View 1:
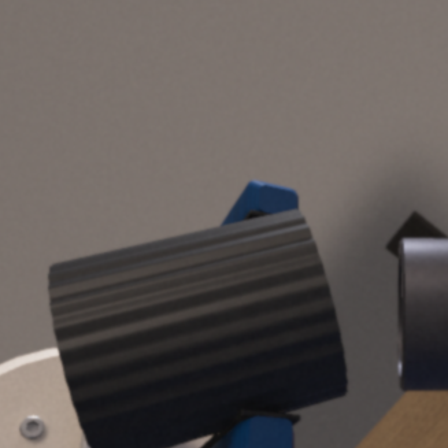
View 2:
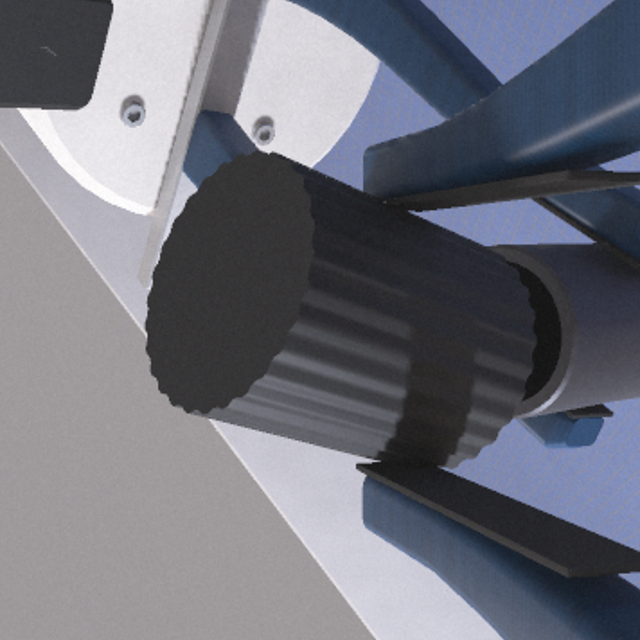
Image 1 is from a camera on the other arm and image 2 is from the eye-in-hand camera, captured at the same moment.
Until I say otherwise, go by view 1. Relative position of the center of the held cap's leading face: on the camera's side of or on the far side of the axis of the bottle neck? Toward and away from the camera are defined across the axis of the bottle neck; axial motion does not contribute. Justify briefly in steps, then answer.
View 1: leading end at (319, 302), bottle neck at (399, 314)
View 2: leading end at (441, 354), bottle neck at (501, 332)
Let g be the gap along the axis, d the offset away from view 1's camera, and s the offset downward in view 1
s ≈ -1.6 mm
In view 1 it looks 9.8 mm out along the axis: 1.0 g + 0.03 d = 9.8
In view 2 it looks 6.1 mm out along the axis: 0.61 g - 0.68 d - 0.41 s = 6.1
Solving: g = 9.8 mm, d = 0.8 mm
Final answer: far side
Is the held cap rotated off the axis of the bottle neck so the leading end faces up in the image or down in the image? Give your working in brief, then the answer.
Leading end at (319, 302)
20 mm back along its center line: (153, 345)
If it were straight, that would be at (152, 303)
The difference has a component of 42.1 px down in the image
At about 8.43 px/mm, that's 42.1 / 8.43 = 5.0 mm
Its rear end leans asin(5.0 / 20) = 14° that way, so its leading end points up in the image
Final answer: up
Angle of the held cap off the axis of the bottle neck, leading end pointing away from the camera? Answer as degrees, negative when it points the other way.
11
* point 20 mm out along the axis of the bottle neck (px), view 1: (234, 315)
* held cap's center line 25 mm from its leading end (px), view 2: (250, 288)
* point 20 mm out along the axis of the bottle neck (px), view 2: (371, 344)
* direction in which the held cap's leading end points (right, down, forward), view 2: [0.75, 0.29, 0.59]
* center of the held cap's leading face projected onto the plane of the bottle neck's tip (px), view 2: (501, 348)
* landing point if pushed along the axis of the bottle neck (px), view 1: (399, 302)
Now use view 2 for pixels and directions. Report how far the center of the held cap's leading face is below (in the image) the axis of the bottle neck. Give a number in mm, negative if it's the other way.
1.7
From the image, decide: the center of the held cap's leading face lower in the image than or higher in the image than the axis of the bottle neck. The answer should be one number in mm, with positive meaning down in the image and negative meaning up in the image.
1.7
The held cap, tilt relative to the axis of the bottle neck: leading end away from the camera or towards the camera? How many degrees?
towards, 1°
